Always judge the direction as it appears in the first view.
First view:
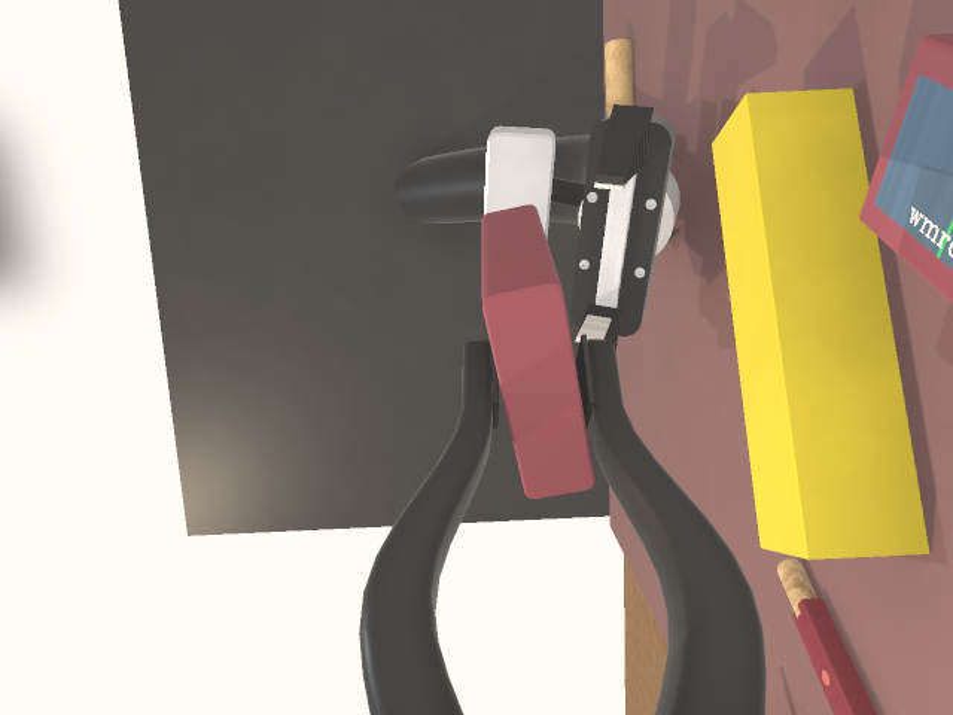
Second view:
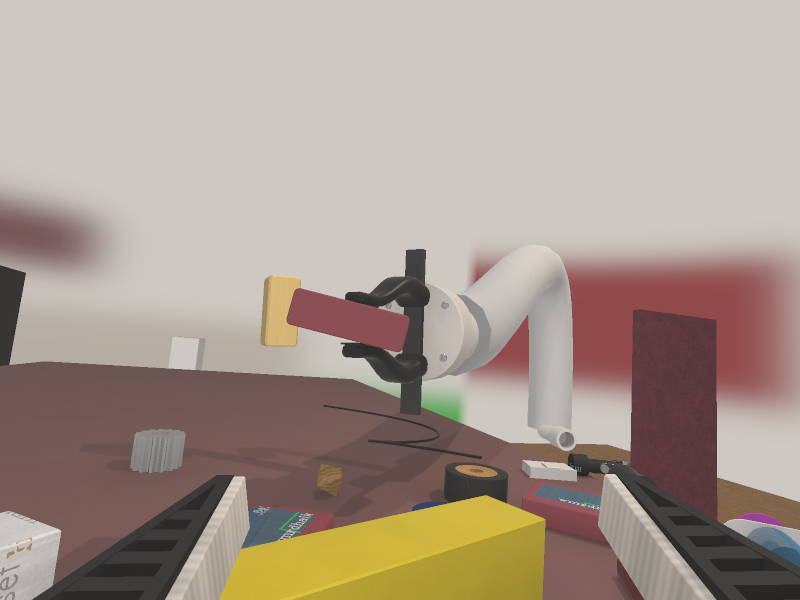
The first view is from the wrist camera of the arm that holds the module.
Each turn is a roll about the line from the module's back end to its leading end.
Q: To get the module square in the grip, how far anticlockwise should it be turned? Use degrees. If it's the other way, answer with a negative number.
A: -12.2

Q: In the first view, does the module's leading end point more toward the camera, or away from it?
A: away
